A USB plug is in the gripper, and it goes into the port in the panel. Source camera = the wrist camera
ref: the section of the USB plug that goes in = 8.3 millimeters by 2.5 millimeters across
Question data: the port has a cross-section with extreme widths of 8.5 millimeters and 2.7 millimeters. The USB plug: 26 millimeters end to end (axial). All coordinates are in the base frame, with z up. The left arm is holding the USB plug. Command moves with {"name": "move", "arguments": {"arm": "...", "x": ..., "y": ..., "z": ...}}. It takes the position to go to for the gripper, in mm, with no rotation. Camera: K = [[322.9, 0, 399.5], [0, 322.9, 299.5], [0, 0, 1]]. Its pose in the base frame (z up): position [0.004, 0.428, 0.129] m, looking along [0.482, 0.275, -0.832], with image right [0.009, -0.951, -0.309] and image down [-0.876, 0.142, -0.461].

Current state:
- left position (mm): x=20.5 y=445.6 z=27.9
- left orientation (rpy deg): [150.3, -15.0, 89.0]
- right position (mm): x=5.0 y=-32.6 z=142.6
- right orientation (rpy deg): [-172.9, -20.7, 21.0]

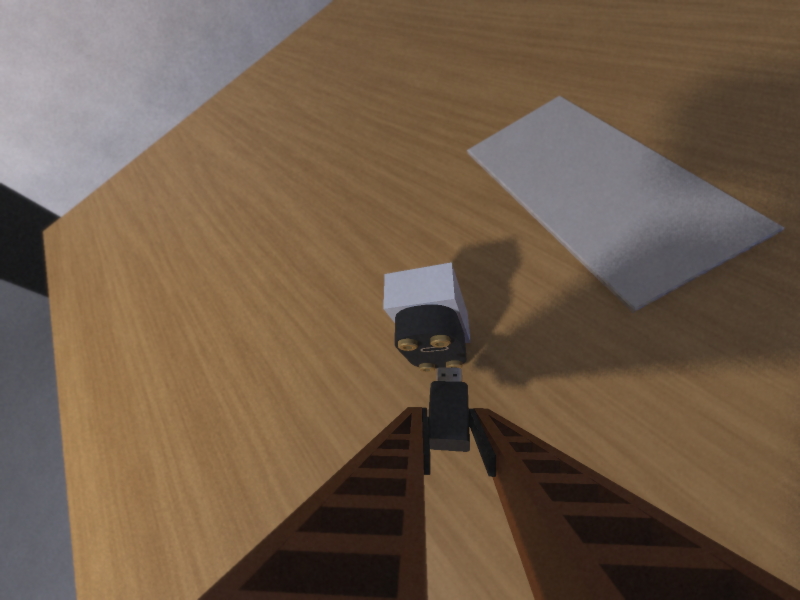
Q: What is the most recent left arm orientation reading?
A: [150.3, -15.0, 89.0]
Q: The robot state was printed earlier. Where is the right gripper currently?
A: x=5.0 y=-32.6 z=142.6
